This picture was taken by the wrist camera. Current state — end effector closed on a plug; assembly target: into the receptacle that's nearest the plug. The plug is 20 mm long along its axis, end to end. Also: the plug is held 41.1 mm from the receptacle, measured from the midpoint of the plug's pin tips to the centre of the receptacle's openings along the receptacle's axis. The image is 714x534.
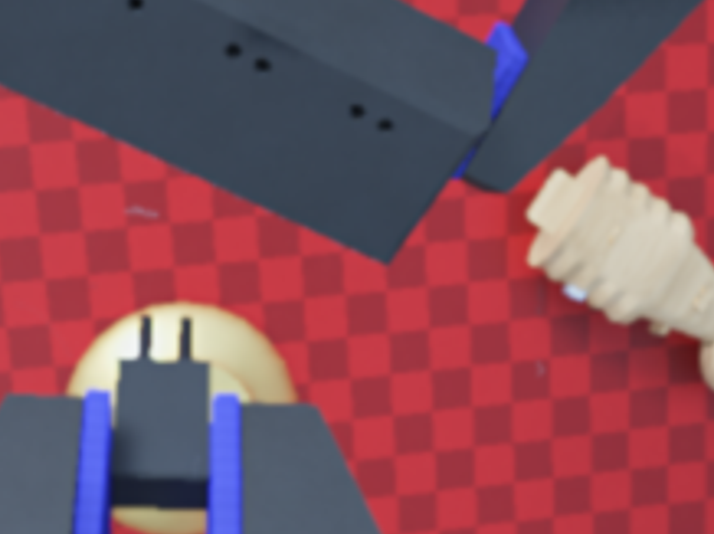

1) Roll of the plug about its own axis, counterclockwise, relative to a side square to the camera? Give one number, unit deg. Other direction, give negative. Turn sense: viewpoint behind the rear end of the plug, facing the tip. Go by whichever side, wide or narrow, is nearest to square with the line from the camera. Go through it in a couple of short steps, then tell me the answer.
Across its tip, its midline runs from (139, 319) to (193, 321)
Square to the camera, that would run from (139, 319) to (193, 321)
So it's rolled about 0°
=> 0
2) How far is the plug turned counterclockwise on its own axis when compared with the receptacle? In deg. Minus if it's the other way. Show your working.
Across its tip, its midline runs from (139, 319) to (193, 321)
Matched to the receptacle, that would run from (140, 312) to (191, 328)
So it's rolled about 20° counterclockwise
=> 20
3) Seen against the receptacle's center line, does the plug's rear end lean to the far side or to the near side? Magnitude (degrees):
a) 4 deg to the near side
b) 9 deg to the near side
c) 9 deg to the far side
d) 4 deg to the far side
a
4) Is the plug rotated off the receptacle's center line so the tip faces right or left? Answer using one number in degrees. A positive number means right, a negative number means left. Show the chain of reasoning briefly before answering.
Tip at (166, 320)
20 mm back along its center line: (159, 490)
If it were straight, that would be at (112, 491)
The difference has a component of 44.4 px right
At about 12.53 px/mm, that's 44.4 / 12.53 = 3.5 mm
Its rear end leans asin(3.5 / 20) = 10° that way, so its tip points left
=> -10
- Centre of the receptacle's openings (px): (247, 59)
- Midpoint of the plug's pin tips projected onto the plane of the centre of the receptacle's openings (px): (248, 58)
